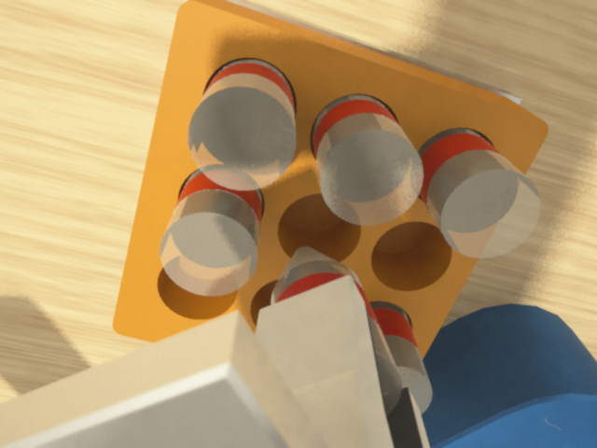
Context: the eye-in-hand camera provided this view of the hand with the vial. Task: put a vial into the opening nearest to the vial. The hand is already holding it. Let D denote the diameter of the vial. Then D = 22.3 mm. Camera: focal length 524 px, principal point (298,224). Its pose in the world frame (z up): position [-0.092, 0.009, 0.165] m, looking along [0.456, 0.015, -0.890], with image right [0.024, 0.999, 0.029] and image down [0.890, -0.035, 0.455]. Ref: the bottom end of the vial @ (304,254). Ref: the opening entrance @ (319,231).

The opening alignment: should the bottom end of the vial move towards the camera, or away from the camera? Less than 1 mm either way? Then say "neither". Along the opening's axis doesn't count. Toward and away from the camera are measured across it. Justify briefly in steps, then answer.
Leading end at (304,254), opening at (319,231)
Gap along the axis ≈ 8.6 mm
Pushed straight in, it lands at (303,239)
Its miss has a component of 6.0 px away from the camera
Scale that way ≈ 3.06 px/mm
Offset = 6.0 / 3.06 = 2.0 mm
Answer: Towards
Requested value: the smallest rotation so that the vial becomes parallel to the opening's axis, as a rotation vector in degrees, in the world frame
[7, -2, 0]
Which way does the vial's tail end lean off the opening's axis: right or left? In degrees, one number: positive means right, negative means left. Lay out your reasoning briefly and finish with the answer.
Leading end at (304,254)
10 mm back along its center line: (310,275)
If it were straight, that would be at (305,274)
The difference has a component of 4.3 px right
At about 3.9 px/mm, that's 4.3 / 3.9 = 1.1 mm
Its tail end leans asin(1.1 / 10) = 6° that way, so its leading end points left
Answer: 6
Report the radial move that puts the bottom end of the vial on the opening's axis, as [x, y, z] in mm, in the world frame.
[-2.4, 4.7, 0.0]
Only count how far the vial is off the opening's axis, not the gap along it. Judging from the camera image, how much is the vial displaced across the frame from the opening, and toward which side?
4.9 mm toward the left
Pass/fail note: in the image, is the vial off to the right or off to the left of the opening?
Off to the left
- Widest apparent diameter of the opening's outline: 83 px
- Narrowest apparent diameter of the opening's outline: 73 px
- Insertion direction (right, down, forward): [-0.03, -0.46, 0.89]
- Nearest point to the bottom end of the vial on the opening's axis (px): (321,246)
